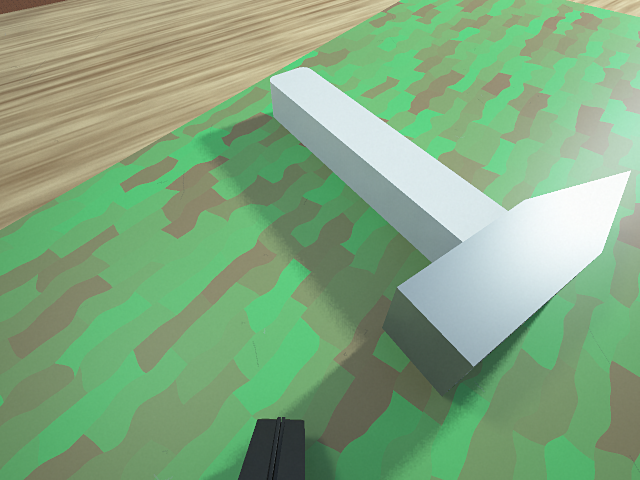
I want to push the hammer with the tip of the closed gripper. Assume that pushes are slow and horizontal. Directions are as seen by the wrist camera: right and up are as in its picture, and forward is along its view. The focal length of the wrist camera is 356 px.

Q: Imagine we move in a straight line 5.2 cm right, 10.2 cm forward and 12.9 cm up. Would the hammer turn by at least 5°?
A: Yes

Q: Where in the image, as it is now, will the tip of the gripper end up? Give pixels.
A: [388, 116]

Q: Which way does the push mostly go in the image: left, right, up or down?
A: up

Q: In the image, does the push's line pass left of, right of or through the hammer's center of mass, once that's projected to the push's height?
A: Left of it
